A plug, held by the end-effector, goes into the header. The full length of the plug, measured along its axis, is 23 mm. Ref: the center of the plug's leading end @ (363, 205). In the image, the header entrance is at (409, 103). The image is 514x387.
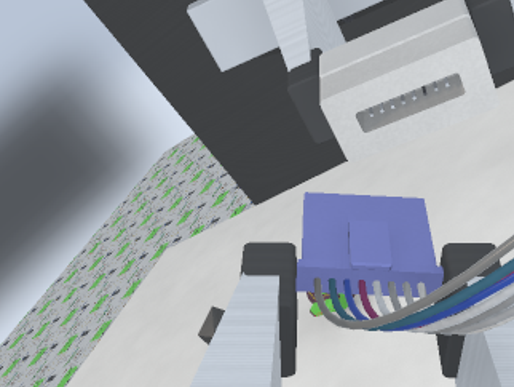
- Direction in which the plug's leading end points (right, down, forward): [0.03, -0.63, 0.78]
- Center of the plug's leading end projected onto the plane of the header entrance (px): (356, 124)
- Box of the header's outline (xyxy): [354, 71, 466, 134]
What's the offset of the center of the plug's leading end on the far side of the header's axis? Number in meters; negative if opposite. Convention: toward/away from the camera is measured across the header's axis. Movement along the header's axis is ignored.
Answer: 0.0028
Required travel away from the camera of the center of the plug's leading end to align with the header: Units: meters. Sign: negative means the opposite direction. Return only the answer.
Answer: -0.0028
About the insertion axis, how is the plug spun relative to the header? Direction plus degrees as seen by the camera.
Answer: CW 28°
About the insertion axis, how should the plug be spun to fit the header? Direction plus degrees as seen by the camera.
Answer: CCW 28°
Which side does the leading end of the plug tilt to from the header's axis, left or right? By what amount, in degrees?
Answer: 0°
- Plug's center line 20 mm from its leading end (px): (368, 270)
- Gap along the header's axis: 0.0300 m
